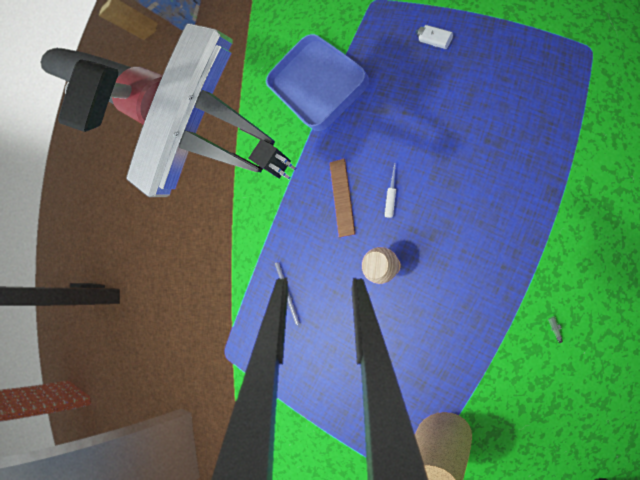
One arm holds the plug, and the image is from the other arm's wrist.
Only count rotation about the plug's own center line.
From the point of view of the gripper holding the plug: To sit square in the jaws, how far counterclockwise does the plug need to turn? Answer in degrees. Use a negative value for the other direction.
-14

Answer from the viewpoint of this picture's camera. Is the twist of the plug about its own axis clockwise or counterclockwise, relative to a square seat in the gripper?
Clockwise
